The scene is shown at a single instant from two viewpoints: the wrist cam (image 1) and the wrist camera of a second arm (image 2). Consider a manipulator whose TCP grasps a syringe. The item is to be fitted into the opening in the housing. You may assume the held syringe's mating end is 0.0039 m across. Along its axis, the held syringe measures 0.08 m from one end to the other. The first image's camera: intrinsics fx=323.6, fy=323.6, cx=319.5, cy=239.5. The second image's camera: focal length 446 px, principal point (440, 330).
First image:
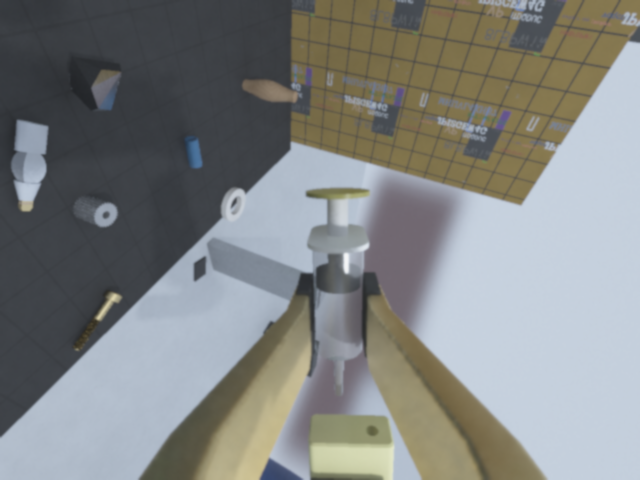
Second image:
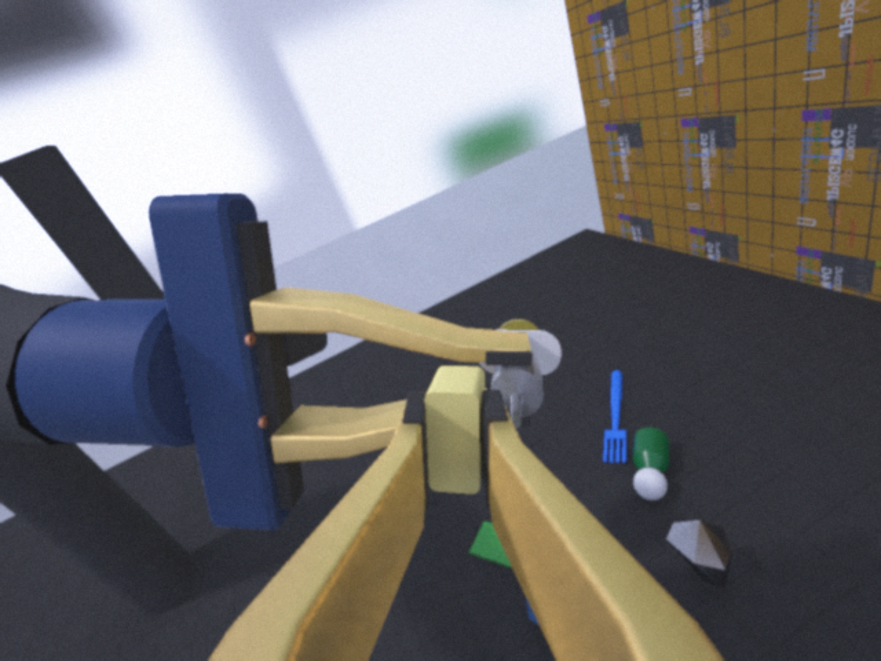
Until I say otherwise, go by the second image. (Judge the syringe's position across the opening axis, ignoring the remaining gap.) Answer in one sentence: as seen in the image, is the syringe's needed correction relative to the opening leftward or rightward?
Its needed correction is leftward.
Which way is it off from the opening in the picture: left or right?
Right
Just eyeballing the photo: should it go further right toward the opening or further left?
It should go further left.
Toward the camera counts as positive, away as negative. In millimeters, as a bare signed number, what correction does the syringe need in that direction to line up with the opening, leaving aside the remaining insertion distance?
8.9
